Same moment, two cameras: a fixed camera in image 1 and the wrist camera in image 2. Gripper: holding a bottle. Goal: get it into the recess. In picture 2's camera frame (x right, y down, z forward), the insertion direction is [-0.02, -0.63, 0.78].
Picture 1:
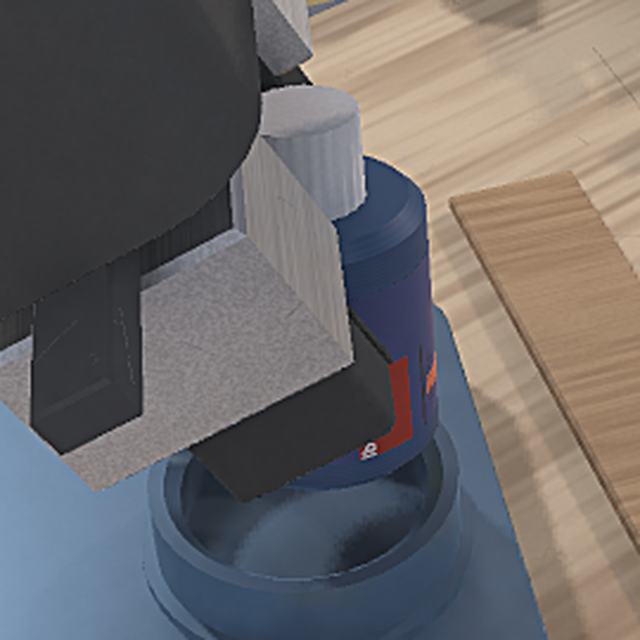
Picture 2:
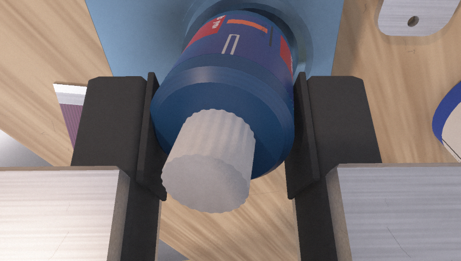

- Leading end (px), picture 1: x=328, y=434
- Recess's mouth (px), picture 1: x=303, y=475
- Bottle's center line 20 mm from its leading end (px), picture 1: x=316, y=306
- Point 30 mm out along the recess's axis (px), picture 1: x=288, y=307
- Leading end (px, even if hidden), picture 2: x=240, y=60
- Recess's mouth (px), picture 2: x=247, y=65
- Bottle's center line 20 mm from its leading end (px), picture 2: x=230, y=96
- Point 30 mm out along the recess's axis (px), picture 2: x=255, y=122
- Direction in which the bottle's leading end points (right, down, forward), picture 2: [0.15, -0.63, 0.76]
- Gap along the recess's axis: 5 mm
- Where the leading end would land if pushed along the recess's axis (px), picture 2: x=239, y=53
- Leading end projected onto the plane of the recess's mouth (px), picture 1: x=330, y=459
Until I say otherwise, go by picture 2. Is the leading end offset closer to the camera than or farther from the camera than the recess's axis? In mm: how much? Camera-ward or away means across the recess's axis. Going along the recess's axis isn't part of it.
4 mm closer
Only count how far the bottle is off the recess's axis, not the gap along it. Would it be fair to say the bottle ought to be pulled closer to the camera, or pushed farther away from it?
pushed
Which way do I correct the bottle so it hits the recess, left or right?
right
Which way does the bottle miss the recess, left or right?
left
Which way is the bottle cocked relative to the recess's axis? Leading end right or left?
Right
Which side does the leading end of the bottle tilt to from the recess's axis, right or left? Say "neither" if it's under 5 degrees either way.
Right
